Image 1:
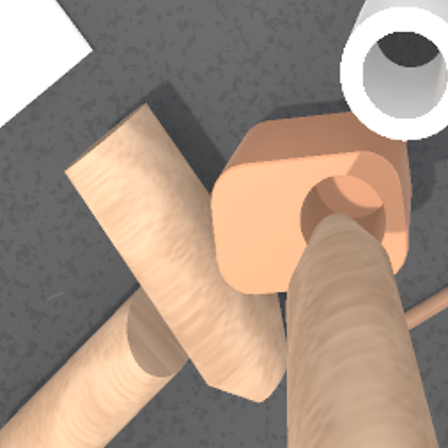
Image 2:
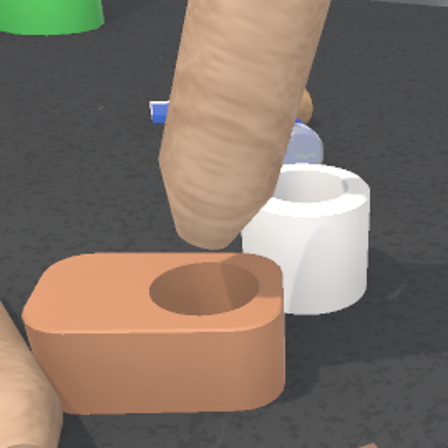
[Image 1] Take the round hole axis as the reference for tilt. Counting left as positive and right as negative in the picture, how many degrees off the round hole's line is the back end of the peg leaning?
-17°
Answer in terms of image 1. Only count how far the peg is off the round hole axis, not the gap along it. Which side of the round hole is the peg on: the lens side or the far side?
the lens side
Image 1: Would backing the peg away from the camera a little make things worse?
No
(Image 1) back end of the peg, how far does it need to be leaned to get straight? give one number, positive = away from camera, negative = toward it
+5°
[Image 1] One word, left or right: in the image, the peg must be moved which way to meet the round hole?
right
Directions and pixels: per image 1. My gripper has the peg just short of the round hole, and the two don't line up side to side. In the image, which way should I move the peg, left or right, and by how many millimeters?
Right, 1.2 mm
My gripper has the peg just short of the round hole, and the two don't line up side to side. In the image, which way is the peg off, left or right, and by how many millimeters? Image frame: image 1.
Left, 1.2 mm
